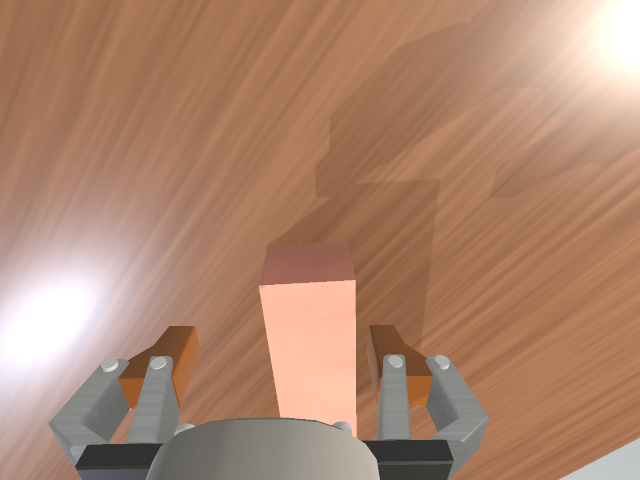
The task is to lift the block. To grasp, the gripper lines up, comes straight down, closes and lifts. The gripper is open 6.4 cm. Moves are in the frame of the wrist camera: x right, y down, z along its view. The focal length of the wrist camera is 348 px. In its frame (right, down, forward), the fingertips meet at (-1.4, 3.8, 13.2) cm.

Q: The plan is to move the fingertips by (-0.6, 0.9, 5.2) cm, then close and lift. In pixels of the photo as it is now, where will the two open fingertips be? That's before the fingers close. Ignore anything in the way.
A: (221, 328) and (342, 328)

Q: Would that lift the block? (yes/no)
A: no
